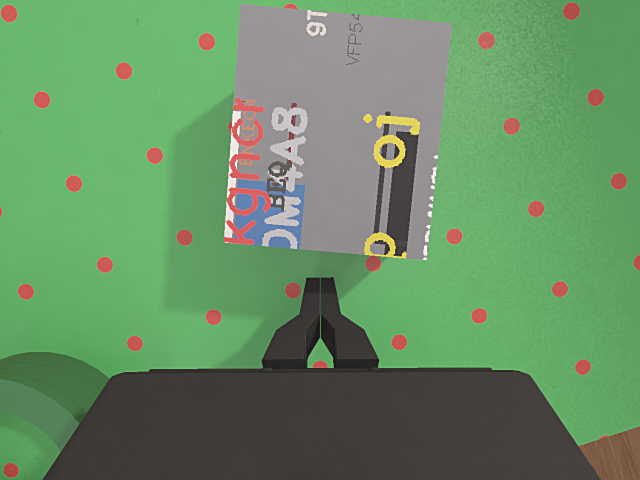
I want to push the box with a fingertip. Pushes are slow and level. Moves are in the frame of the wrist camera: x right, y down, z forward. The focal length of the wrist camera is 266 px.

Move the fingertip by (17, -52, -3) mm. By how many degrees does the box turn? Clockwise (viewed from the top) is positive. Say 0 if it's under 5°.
-15
